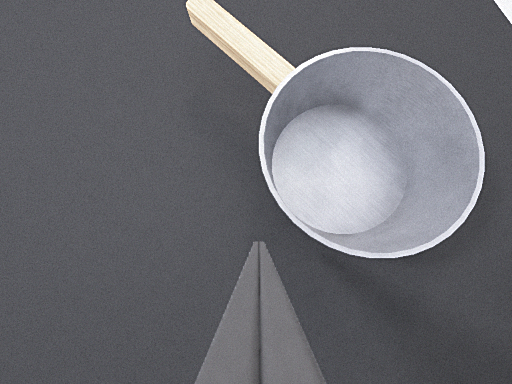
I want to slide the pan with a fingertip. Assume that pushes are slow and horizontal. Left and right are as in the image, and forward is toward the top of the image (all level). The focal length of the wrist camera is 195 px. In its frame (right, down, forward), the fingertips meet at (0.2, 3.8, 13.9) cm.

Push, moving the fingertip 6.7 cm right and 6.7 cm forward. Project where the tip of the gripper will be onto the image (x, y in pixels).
(346, 153)

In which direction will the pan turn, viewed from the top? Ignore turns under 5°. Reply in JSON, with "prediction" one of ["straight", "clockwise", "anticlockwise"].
{"prediction": "straight"}

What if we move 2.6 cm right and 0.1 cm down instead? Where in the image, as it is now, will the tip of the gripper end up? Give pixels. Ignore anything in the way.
(295, 244)

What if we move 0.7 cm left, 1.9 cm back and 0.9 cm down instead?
(249, 270)

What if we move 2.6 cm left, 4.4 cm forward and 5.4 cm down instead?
(234, 195)

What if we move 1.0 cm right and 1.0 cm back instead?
(272, 259)

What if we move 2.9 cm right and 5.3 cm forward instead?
(297, 171)

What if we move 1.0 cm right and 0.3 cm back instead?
(273, 249)
